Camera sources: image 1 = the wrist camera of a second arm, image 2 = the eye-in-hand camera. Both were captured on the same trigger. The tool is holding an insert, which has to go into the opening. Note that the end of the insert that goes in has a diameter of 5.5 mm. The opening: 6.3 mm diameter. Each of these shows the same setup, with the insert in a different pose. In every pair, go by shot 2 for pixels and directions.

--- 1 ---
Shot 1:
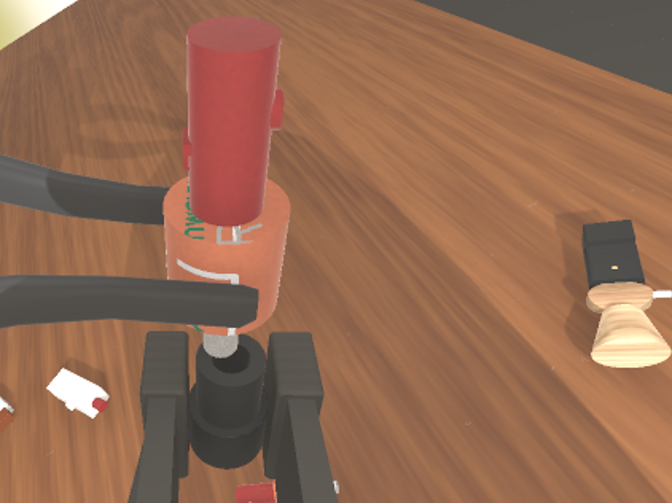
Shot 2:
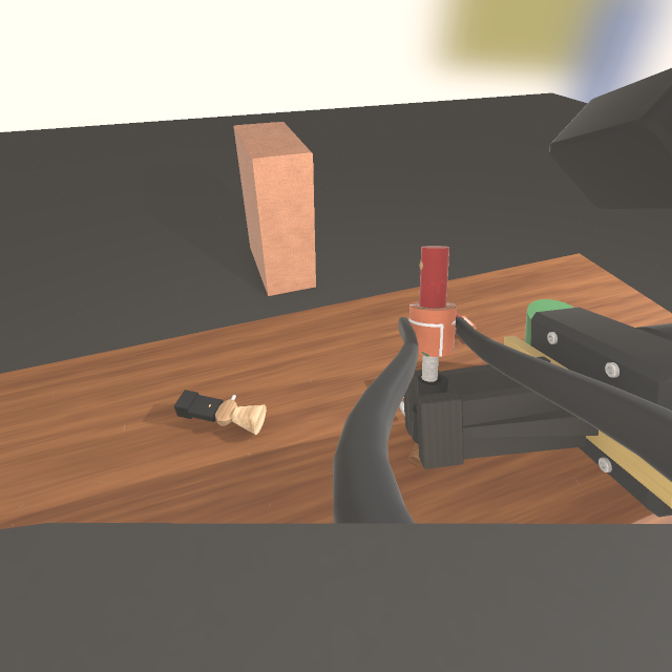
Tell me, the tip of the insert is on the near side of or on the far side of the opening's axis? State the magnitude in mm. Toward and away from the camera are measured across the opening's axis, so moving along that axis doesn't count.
Near side, 2.2 mm

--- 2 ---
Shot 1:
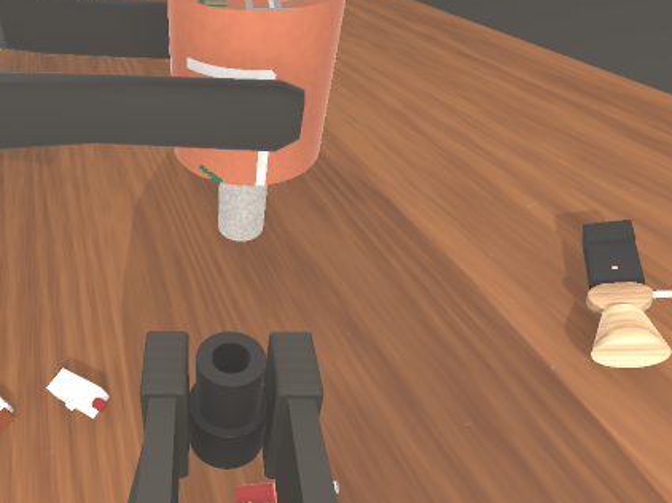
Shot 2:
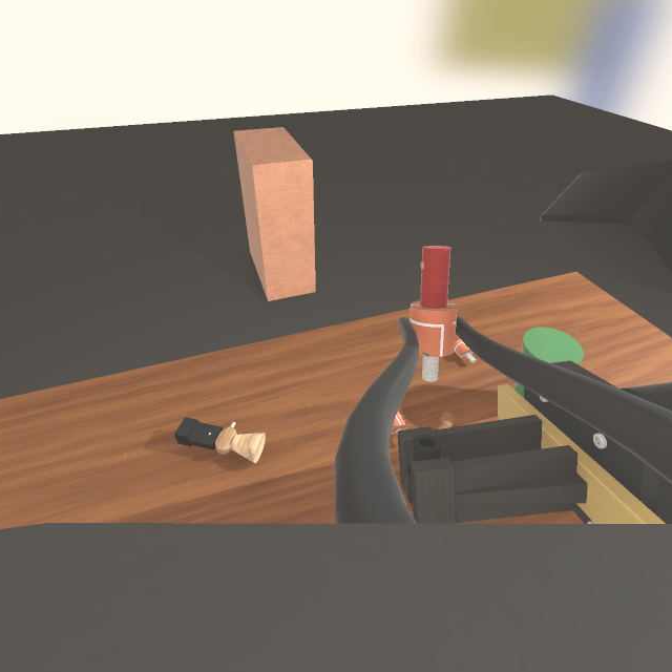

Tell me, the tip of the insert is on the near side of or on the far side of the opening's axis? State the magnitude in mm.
Far side, 0.1 mm
